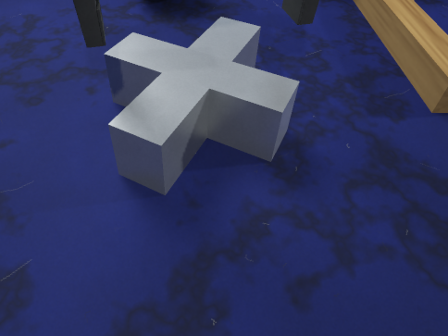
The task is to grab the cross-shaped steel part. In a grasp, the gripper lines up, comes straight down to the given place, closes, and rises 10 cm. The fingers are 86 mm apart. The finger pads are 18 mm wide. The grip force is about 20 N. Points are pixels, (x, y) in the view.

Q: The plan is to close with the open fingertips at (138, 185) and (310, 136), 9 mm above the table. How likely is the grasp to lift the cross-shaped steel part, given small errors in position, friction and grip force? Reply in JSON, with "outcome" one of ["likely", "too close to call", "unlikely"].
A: {"outcome": "unlikely"}
